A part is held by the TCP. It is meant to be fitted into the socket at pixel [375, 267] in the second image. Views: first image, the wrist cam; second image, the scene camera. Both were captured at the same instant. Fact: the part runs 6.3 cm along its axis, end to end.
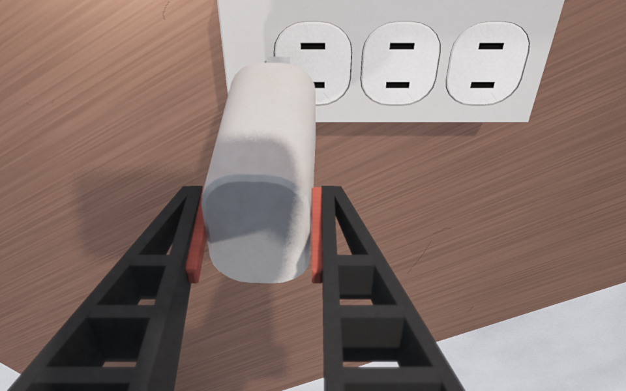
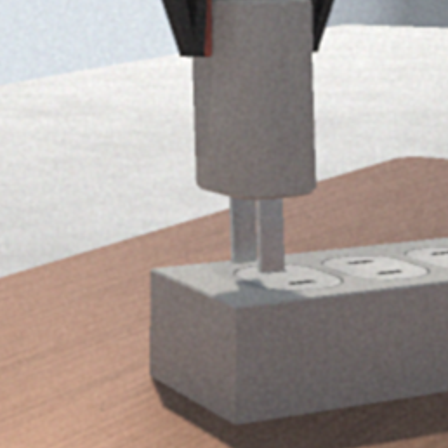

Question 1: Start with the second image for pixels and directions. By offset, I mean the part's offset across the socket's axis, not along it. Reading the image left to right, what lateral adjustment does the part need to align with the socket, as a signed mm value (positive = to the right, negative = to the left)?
+27.9 mm
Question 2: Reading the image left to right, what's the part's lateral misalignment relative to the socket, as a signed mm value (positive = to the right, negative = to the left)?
-27.9 mm
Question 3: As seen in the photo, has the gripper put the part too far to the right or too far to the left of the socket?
It has put it too far to the left.
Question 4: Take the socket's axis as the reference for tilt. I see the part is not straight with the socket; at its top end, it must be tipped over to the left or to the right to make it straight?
It must be tipped to the right.
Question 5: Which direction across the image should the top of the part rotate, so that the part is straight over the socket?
Right
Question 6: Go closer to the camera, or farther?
Farther.
